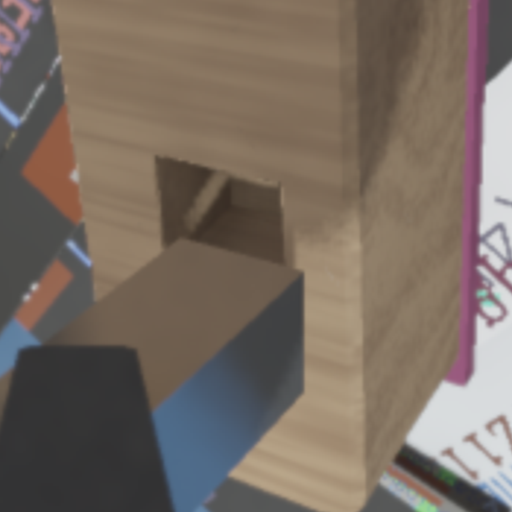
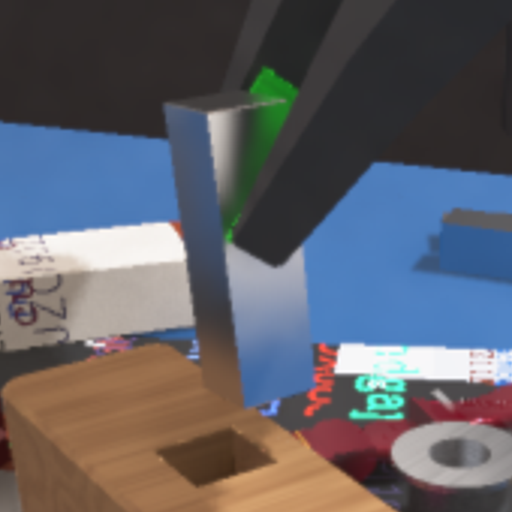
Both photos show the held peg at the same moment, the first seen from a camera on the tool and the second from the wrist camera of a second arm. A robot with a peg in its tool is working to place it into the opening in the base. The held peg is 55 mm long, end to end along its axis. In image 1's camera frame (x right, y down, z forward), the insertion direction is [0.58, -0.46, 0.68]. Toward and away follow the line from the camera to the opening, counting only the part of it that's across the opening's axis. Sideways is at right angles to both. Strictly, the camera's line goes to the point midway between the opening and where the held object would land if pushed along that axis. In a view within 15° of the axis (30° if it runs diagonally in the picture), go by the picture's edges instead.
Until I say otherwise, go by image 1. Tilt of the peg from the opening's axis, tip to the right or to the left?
right

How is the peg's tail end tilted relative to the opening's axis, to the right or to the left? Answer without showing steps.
left

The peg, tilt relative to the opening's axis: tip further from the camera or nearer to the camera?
further

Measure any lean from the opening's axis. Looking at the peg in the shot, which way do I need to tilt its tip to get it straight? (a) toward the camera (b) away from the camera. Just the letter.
a

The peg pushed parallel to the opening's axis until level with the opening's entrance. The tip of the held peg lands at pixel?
[291, 258]

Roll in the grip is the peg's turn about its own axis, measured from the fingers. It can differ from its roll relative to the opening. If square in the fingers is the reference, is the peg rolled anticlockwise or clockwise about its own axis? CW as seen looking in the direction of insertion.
anticlockwise

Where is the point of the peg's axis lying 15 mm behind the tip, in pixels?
[175, 375]

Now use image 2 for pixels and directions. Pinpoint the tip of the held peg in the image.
[259, 389]

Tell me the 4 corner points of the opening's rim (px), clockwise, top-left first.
[153, 449], [232, 426], [277, 461], [197, 486]

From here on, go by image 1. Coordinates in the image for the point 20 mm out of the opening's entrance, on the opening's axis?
[135, 315]

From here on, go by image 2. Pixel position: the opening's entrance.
[215, 455]

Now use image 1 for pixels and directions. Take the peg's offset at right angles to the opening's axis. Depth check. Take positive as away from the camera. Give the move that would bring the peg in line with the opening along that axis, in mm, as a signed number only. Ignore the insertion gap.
+5.1

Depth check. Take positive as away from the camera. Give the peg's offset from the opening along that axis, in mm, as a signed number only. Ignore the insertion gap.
-5.1

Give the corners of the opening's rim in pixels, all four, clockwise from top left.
[153, 155], [279, 185], [285, 305], [166, 270]

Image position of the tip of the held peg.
[242, 313]

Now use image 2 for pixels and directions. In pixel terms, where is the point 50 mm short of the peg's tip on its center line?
[228, 129]

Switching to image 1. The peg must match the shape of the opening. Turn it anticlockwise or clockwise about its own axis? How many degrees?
clockwise, 1°

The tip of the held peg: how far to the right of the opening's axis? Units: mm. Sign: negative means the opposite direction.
+9.1

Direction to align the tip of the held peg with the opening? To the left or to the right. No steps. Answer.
left

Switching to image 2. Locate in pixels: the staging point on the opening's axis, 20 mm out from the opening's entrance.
[208, 364]

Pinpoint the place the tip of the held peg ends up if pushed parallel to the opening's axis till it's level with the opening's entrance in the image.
[262, 445]

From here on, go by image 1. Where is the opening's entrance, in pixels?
[219, 230]
